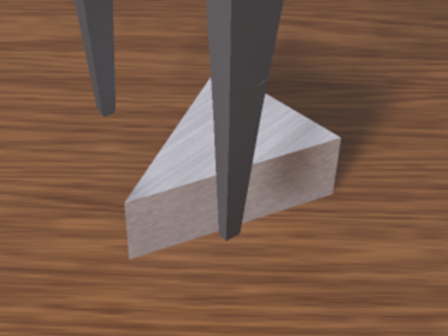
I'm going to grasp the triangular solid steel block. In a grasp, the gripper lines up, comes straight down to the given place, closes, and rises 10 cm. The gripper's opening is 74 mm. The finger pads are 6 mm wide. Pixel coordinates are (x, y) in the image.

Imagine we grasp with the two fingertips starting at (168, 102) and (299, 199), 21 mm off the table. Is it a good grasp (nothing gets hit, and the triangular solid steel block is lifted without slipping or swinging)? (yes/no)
yes
